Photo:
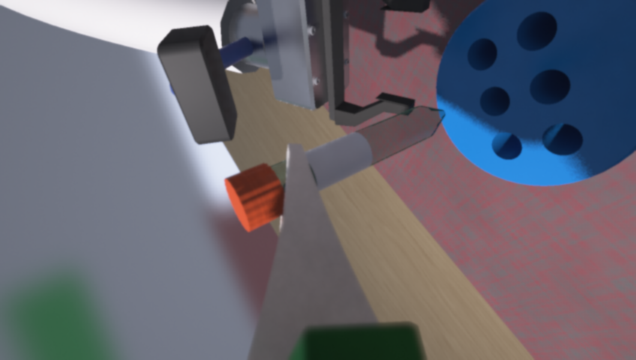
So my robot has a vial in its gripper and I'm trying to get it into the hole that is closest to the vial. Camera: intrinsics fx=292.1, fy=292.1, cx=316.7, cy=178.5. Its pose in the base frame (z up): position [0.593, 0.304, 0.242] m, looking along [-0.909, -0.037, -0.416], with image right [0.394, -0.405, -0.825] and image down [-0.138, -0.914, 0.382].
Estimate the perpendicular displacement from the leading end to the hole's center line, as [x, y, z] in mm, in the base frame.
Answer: [-2.1, -6.0, 0.0]
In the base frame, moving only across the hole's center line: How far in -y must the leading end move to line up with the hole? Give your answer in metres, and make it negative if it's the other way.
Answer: 0.006
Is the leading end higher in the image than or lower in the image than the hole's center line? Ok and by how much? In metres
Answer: 0.006 m higher
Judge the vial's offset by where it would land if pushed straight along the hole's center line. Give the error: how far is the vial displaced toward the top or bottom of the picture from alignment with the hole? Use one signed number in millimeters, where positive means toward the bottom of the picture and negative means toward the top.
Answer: -6 mm
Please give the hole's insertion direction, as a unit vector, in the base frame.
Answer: [0.00, 0.00, -1.00]
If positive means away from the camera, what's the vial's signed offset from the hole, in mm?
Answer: -2 mm
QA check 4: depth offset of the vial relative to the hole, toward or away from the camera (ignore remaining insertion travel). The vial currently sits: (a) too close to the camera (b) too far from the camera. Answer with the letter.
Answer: a
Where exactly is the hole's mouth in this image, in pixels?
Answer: (494, 101)
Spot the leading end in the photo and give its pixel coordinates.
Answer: (442, 113)
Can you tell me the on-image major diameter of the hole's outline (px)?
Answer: 30
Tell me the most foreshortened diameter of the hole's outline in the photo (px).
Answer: 29
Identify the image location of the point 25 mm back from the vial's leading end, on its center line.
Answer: (406, 129)
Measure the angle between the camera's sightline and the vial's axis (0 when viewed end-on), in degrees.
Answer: 40
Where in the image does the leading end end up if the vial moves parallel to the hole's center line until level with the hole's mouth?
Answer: (493, 90)
